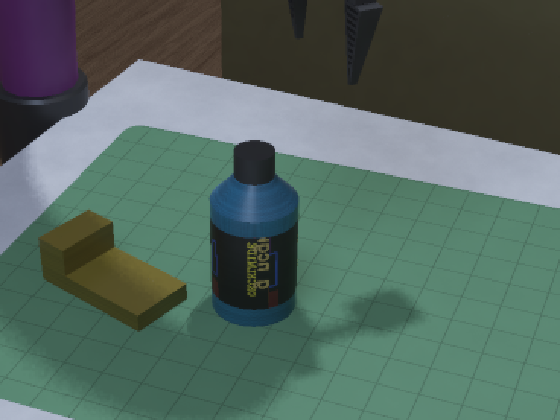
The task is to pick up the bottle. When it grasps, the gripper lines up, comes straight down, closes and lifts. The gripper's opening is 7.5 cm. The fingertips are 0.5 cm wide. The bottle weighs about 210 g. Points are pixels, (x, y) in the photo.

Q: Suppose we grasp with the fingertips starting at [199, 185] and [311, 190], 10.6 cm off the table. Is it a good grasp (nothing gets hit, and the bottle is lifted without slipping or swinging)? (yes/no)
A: no
